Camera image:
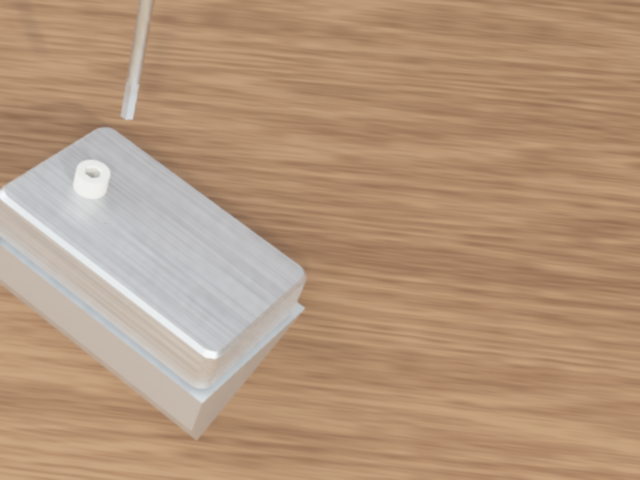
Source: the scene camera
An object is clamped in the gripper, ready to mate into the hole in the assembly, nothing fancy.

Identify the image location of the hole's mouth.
[93, 171]
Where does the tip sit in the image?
[127, 116]
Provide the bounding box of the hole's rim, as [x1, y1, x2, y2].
[85, 166, 100, 177]
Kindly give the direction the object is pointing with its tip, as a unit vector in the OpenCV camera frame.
[-0.23, 0.71, 0.67]
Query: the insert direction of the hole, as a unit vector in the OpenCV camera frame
[-0.28, 0.68, 0.68]
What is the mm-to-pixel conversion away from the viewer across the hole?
3.1
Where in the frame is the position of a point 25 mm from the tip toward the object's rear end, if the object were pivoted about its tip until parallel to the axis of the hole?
[148, 27]
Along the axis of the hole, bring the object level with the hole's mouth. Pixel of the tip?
[118, 151]
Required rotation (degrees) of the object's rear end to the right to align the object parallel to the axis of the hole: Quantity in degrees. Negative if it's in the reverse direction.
3
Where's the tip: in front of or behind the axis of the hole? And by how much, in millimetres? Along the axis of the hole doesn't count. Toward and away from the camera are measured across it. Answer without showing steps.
Behind, 8 mm
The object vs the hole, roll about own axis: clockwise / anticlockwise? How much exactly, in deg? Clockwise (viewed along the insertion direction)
Clockwise, 1°
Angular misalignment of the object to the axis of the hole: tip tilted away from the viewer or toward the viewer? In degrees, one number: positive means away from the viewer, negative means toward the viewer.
-2
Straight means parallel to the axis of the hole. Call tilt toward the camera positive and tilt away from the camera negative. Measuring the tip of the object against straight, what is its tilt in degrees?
+2°
